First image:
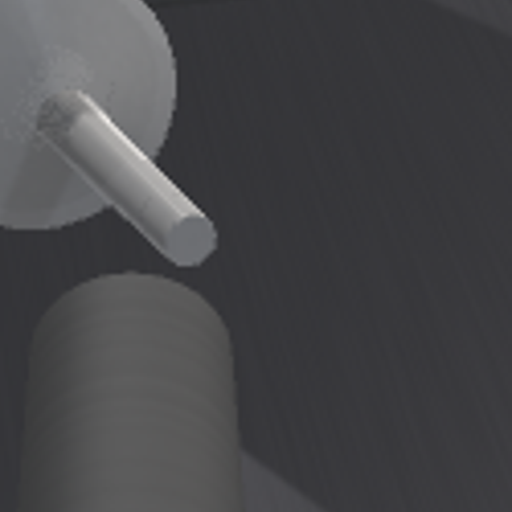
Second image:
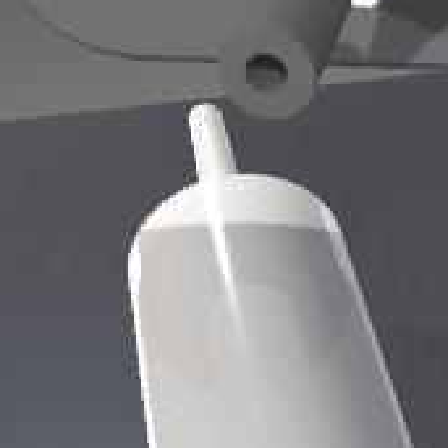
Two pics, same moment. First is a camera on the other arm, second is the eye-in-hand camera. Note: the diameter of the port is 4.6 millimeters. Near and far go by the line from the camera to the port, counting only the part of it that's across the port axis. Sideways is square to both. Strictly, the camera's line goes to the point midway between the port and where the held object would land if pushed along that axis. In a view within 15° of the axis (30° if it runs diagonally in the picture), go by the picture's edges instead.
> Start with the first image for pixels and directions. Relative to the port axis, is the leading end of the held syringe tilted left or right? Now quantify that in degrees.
22° right

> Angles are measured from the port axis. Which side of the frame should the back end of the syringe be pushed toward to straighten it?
Right

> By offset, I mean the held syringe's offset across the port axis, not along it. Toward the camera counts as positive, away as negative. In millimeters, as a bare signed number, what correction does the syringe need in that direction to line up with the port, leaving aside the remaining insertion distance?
-1

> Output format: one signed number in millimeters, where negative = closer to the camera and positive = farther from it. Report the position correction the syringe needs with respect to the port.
1

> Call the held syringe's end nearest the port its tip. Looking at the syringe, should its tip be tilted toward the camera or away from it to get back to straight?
away

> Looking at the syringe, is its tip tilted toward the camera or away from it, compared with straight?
toward
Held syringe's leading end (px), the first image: [190, 241]
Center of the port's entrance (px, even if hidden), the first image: [131, 360]
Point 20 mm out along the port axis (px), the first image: [131, 175]
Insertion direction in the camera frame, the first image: [0.00, 0.51, -0.86]
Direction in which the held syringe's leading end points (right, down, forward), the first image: [0.38, 0.40, -0.83]
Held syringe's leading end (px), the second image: [205, 118]
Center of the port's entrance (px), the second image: [266, 74]
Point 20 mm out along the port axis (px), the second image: [214, 175]
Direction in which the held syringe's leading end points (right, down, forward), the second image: [-0.23, -0.63, 0.74]
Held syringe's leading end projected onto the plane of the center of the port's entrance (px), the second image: [234, 66]
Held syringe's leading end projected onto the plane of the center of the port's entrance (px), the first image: [196, 348]

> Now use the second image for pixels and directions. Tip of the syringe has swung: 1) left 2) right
1

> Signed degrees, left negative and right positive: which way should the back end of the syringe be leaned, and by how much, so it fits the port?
-21°

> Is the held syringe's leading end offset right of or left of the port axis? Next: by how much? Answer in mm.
3 mm left

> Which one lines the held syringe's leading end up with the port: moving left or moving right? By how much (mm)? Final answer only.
3 mm right
